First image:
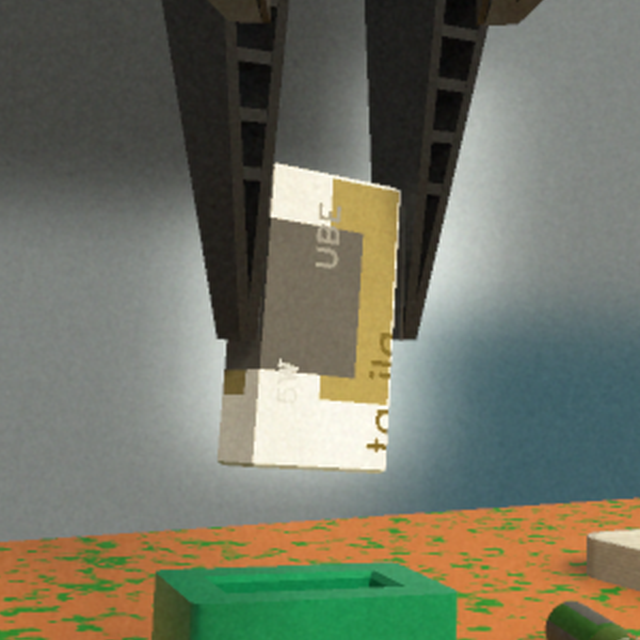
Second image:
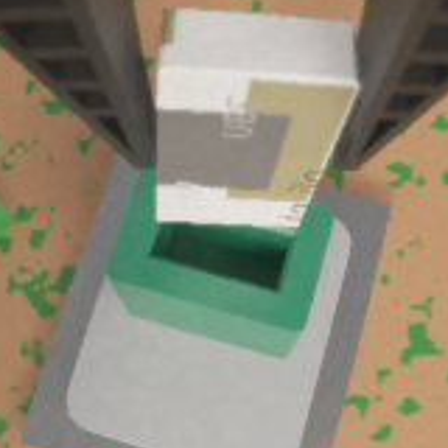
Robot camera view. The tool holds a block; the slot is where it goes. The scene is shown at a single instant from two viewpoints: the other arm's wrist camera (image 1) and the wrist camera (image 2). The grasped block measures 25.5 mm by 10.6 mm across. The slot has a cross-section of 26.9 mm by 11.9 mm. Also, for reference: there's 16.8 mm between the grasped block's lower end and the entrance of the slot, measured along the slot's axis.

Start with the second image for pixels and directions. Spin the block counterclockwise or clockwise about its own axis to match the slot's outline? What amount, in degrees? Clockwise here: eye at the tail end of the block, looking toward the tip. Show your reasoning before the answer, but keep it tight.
Across its tip, its midline runs from (161, 195) to (292, 201)
Matched to the slot, that would run from (164, 179) to (290, 217)
So it's rolled about 15° counterclockwise
So: clockwise, 15°
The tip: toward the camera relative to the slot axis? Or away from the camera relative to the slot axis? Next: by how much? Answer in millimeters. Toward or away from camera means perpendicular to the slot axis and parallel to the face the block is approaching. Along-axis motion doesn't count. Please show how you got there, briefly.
The second image: tip at (227, 198), slot at (221, 243)
The first image: tip at (302, 469), slot at (304, 581)
Let g be the gap along the axis, d the offset away from the second image's camera, and s the offset to the right in the second image
s ≈ 1.0 mm
In the second image it looks 8.3 mm out along the axis: 0.31 g + 0.95 d - 0.01 s = 8.3
In the first image it looks 17.1 mm out along the axis: 0.98 g + 0.15 d + 0.1 s = 17.1
Solving: g = 16.8 mm, d = 3.2 mm
So: away, 3.2 mm
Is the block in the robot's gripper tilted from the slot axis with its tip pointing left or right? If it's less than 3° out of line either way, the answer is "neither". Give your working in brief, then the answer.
Tip at (227, 198)
30 mm back along its center line: (245, 113)
If it were straight, that would be at (230, 124)
The difference has a component of 15.0 px right
At about 6.79 px/mm, that's 15.0 / 6.79 = 2.2 mm
Its tail end leans asin(2.2 / 30) = 4° that way, so its tip points left
So: left
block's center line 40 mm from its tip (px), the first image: (318, 224)
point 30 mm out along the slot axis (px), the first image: (312, 387)
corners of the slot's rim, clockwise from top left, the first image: (210, 577), (369, 571), (397, 585), (231, 592)
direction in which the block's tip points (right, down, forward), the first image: [-0.06, 0.98, -0.21]
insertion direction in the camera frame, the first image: [-0.04, 0.99, -0.12]
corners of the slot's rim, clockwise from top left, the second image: (167, 199), (292, 234), (277, 288), (149, 252)
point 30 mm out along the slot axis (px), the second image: (222, 187)
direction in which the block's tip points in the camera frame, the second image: [-0.12, 0.35, 0.93]
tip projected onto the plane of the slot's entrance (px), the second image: (226, 228)
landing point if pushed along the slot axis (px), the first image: (297, 577)
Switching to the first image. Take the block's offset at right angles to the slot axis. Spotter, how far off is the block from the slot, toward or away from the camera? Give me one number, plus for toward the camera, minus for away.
-3.3 mm
